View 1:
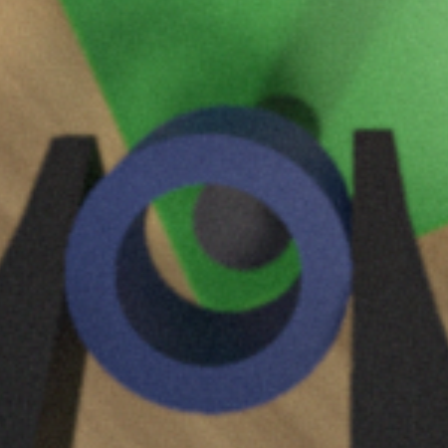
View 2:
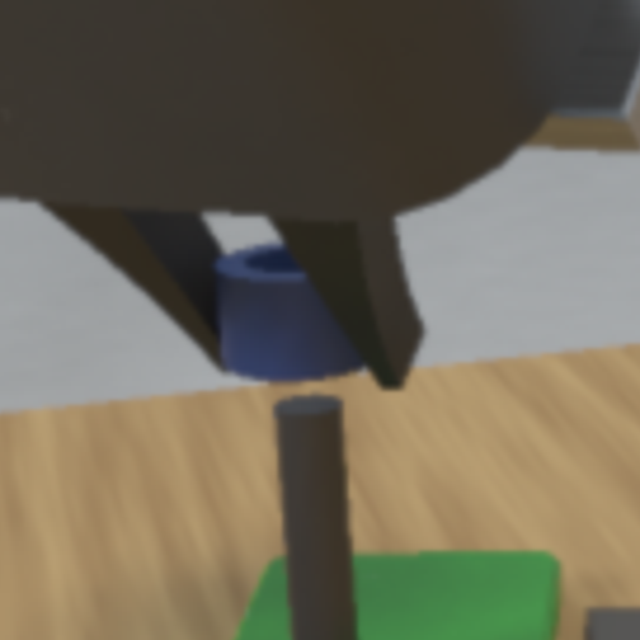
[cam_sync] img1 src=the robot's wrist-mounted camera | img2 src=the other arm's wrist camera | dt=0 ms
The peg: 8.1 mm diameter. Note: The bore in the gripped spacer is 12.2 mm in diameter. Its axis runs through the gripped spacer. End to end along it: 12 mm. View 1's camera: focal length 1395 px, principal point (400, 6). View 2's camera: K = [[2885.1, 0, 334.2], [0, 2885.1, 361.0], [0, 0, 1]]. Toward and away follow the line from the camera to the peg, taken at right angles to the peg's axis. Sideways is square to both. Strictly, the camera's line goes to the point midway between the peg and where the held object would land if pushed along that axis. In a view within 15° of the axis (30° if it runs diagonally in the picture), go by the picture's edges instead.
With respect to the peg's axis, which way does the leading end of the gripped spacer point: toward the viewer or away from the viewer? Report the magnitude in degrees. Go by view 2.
0°
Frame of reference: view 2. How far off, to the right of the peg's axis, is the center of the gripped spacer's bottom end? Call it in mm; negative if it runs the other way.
0
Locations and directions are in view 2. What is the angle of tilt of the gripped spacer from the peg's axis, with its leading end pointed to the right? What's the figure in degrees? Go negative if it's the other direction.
0
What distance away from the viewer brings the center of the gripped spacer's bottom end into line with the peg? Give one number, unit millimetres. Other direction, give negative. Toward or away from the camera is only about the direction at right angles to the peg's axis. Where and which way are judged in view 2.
-1
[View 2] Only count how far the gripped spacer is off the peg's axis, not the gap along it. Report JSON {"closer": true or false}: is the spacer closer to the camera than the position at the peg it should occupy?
{"closer": false}
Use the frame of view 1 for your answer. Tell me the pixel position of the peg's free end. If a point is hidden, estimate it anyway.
(244, 220)
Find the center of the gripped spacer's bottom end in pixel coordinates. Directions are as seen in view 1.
(229, 229)
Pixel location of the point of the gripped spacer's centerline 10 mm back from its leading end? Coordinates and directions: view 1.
(212, 267)
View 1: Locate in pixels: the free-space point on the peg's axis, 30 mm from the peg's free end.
(187, 351)
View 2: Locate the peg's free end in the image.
(307, 404)
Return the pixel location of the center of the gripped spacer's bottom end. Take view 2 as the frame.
(303, 360)
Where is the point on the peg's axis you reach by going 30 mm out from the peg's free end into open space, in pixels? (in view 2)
(289, 150)
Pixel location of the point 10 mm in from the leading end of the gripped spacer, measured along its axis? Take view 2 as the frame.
(297, 276)
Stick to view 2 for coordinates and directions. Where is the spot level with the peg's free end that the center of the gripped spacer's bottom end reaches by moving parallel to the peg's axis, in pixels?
(306, 402)
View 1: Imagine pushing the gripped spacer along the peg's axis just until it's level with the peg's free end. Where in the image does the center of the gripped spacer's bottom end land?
(237, 213)
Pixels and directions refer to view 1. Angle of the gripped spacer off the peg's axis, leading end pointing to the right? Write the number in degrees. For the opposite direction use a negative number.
0
